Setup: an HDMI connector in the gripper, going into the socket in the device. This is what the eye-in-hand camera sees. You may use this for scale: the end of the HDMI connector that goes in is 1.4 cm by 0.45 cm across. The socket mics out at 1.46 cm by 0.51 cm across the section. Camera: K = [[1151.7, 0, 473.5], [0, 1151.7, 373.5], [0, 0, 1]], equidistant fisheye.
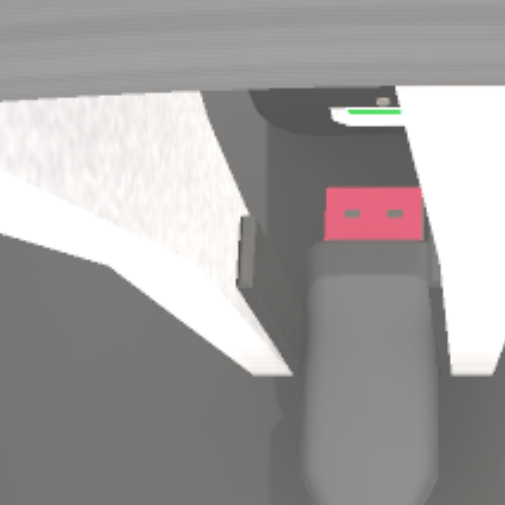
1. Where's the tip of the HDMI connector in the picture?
(375, 192)
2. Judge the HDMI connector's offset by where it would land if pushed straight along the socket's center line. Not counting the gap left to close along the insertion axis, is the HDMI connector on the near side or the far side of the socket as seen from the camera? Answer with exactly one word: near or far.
far
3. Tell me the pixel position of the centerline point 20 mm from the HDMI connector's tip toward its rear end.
(372, 322)
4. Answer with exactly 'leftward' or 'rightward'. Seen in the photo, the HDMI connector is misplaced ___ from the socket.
leftward
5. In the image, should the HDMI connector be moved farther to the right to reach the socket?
Yes
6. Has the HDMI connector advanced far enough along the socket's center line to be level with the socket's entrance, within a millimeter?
No
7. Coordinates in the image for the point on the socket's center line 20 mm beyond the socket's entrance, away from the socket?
(381, 241)
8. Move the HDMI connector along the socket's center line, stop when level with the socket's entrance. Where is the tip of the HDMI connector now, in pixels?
(377, 121)
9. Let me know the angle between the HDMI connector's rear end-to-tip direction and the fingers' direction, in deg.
90
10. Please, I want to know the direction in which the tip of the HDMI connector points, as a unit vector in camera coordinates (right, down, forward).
[0.00, -0.97, 0.23]
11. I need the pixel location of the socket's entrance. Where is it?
(385, 116)
